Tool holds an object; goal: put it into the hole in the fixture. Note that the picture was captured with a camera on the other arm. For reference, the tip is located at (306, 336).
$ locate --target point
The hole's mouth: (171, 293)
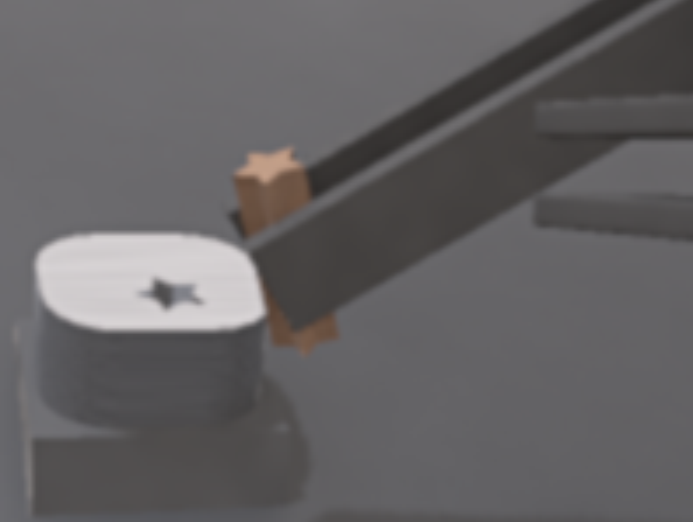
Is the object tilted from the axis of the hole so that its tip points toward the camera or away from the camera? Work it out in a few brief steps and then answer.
If it were straight, the object would be seen about 62° from end-on
It's seen about 56° from end-on
Its rear end leans 62 - 56 = 6° toward the camera, so its tip points away from the camera
Final answer: away

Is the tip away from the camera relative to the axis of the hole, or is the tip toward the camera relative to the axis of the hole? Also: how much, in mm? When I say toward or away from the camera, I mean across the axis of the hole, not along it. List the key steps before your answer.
Tip at (306, 336), hole at (171, 293)
Gap along the axis ≈ 2.9 mm
Pushed straight in, it lands at (304, 354)
Its miss has a component of 45.0 px toward the camera
Scale that way ≈ 3.24 px/mm
Offset = 45.0 / 3.24 = 13.9 mm
Final answer: 13.9 mm toward

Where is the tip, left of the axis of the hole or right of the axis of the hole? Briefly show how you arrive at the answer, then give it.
Tip at (306, 336), hole at (171, 293)
Gap along the axis ≈ 2.9 mm
Pushed straight in, it lands at (304, 354)
Its miss has a component of 138.8 px right
Scale that way ≈ 6.88 px/mm
Offset = 138.8 / 6.88 = 20.2 mm
Final answer: right

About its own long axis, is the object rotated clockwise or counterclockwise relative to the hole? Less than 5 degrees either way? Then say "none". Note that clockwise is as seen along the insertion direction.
none

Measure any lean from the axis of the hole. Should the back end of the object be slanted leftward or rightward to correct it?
It should be slanted rightward.
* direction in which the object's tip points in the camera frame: [0.23, 0.86, 0.45]
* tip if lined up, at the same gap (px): (172, 276)
